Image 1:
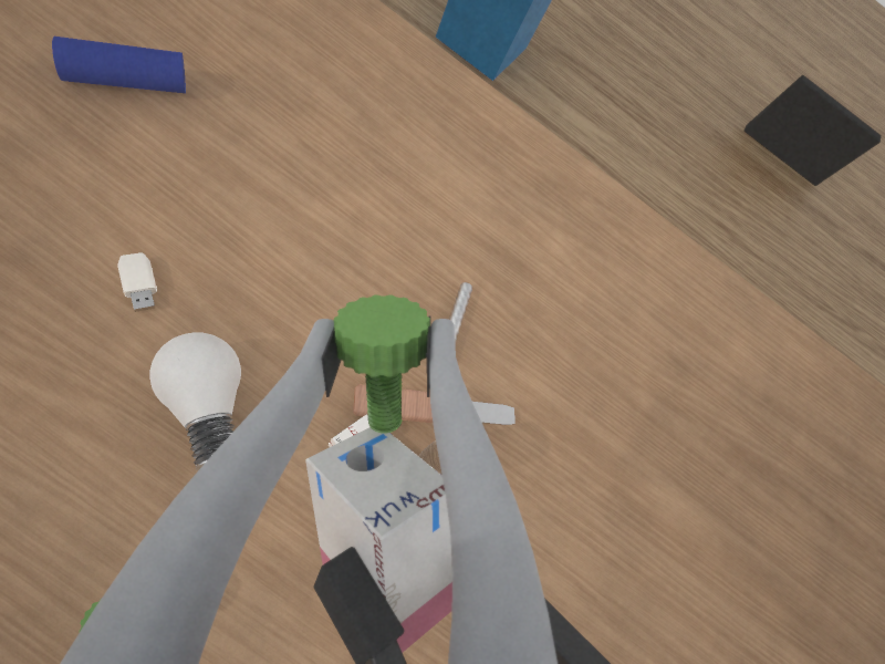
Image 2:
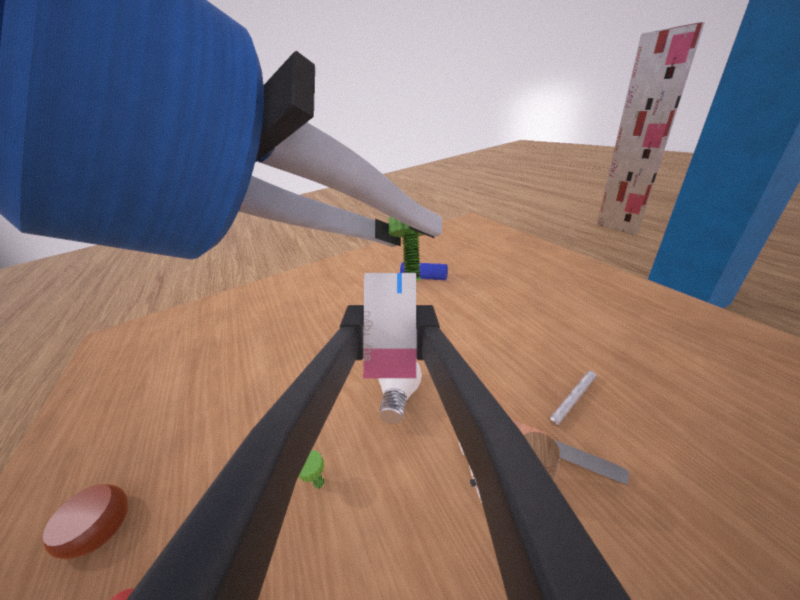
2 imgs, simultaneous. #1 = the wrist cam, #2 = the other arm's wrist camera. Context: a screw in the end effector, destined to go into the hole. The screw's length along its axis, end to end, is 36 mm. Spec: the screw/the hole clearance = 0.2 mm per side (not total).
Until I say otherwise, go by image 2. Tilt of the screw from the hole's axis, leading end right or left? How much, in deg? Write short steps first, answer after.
Leading end at (412, 280)
20 mm back along its center line: (411, 245)
If it were straight, that would be at (412, 245)
The difference has a component of 1.4 px left
At about 1.77 px/mm, that's 1.4 / 1.77 = 0.8 mm
Its rear end leans asin(0.8 / 20) = 2° that way, so its leading end points right
Answer: right, 2 degrees

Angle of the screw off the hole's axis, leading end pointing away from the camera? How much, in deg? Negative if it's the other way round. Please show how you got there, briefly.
Leading end at (412, 280)
20 mm back along its center line: (411, 245)
If it were straight, that would be at (412, 245)
The difference has a component of 1.1 px closer to the camera
At about 0.51 px/mm, that's 1.1 / 0.51 = 2.2 mm
Its rear end leans asin(2.2 / 20) = 6° that way, so its leading end points farther from the camera
Answer: 6

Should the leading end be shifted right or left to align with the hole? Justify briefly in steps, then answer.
Leading end at (412, 280), hole at (391, 281)
Gap along the axis ≈ 1.9 mm
Pushed straight in, it lands at (412, 284)
Its miss has a component of 21.1 px right
Scale that way ≈ 1.82 px/mm
Offset = 21.1 / 1.82 = 11.6 mm
Answer: left

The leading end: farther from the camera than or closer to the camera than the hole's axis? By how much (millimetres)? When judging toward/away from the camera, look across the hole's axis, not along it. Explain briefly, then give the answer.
Image 2: leading end at (412, 280), hole at (391, 281)
Image 1: leading end at (385, 421), hole at (365, 457)
Let g be the gap along the axis, d the offset away from image 2's camera, and s the offset to the right in image 2
s ≈ 11.6 mm
In image 2 it looks 0.7 mm out along the axis: 0.99 g - 0.17 d + 0.01 s = 0.7
In image 1 it looks 9.4 mm out along the axis: 0.75 g + 0.58 d + 0.32 s = 9.4
Solving: g = 1.9 mm, d = 7.4 mm
Answer: farther, 7.4 mm
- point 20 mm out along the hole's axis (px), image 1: (359, 396)
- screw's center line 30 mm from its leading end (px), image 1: (382, 337)
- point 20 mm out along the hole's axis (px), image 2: (391, 245)
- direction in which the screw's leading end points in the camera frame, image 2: [0.04, 1.00, 0.01]
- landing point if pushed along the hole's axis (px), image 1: (385, 427)

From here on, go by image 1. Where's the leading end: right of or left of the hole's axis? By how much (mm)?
right, 6.3 mm

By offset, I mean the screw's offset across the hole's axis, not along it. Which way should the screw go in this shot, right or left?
It should go left.

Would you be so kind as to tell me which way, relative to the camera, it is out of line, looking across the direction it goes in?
Away from the camera

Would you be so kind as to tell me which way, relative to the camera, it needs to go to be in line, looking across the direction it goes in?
Toward the camera
